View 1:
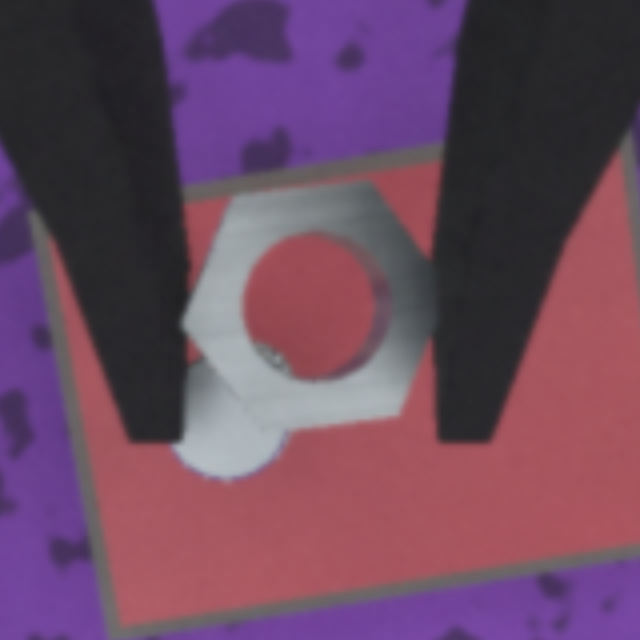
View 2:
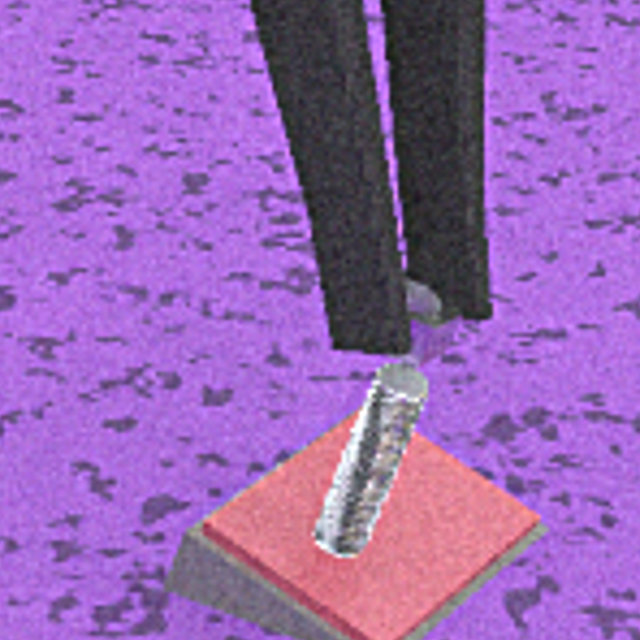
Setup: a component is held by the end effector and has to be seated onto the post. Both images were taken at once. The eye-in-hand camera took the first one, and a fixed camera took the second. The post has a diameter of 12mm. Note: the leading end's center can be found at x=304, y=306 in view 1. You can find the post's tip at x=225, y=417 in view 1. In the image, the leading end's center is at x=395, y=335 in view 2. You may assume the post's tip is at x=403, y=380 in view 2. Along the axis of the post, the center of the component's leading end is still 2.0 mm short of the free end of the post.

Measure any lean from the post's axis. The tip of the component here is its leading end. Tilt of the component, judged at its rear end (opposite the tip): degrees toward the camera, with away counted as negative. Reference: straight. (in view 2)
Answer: -5°
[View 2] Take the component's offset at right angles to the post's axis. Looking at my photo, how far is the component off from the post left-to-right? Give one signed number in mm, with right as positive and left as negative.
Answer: -5.0 mm
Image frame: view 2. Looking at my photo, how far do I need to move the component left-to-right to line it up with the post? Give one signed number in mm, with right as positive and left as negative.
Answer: +5.0 mm
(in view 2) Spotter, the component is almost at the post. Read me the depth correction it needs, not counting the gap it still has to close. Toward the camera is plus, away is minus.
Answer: +11.0 mm
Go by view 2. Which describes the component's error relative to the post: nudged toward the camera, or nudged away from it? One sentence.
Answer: It's nudged away from the camera.
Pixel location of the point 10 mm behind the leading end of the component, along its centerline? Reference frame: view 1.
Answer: x=317, y=307
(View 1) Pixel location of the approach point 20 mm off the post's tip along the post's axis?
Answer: x=211, y=435
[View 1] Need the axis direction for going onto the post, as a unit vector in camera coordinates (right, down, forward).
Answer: [0.00, -0.14, 0.99]
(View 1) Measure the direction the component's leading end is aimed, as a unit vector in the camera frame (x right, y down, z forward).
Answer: [-0.11, -0.15, 0.98]
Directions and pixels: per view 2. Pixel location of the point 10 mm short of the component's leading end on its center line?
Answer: x=413, y=297
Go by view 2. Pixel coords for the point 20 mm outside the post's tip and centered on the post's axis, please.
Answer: x=434, y=304
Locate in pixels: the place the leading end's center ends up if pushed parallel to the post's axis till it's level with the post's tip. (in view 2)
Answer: x=392, y=342
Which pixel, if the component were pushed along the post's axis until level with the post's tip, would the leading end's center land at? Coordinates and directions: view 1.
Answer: x=304, y=306
